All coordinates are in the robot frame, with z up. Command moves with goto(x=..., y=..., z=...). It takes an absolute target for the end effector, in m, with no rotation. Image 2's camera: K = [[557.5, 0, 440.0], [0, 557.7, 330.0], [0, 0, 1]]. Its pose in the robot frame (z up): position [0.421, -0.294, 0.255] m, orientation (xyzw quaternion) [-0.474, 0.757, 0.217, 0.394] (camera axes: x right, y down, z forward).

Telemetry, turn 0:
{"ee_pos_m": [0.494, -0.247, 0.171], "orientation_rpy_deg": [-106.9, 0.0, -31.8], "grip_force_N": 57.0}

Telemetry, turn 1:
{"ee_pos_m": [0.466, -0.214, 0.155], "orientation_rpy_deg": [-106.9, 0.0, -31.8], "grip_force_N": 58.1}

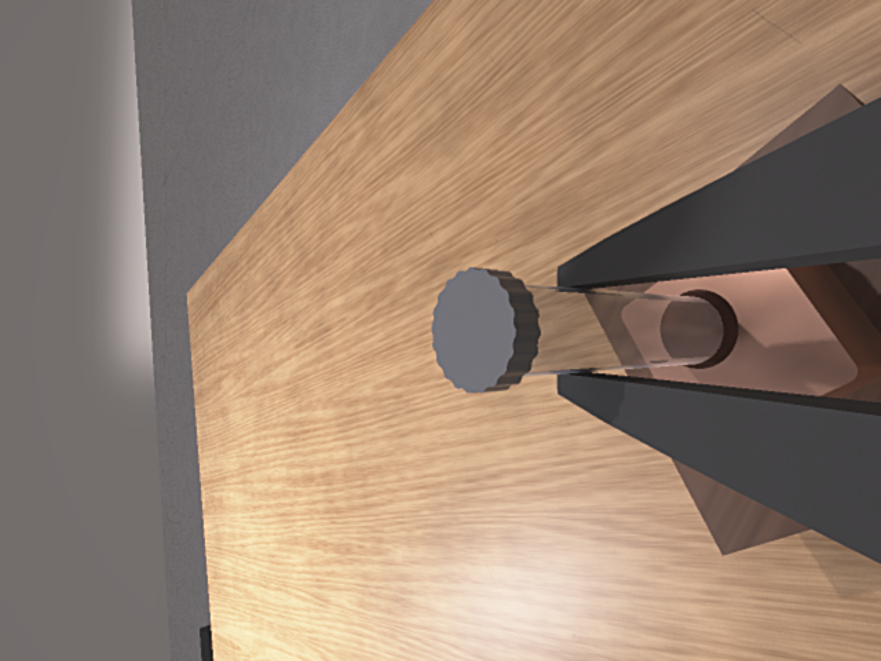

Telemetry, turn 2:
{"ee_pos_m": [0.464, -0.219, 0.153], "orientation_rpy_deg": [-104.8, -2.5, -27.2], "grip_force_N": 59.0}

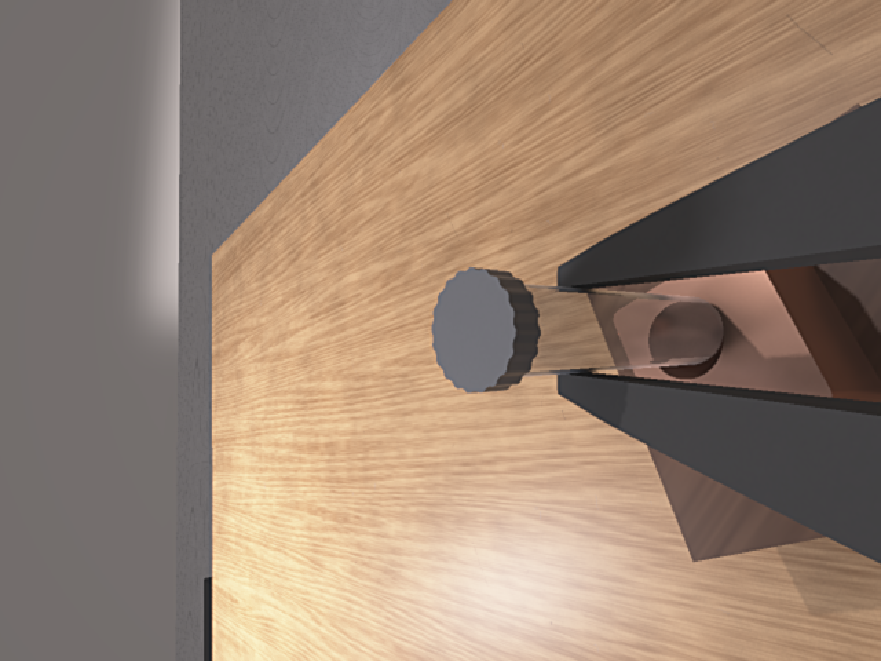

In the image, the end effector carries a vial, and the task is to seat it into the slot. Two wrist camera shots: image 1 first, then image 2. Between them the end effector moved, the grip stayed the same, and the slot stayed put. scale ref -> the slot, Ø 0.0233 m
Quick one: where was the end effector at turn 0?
[0.494, -0.247, 0.171]
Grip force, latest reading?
59.0 N
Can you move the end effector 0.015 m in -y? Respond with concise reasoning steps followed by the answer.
Now at [0.464, -0.219, 0.153]
Move by [0.000, -0.015, 0.000]
x: 0.464 + 0.000 = 0.464
y: -0.219 - 0.015 = -0.234
z: 0.153 + 0.000 = 0.153
So: goto(x=0.464, y=-0.234, z=0.153)
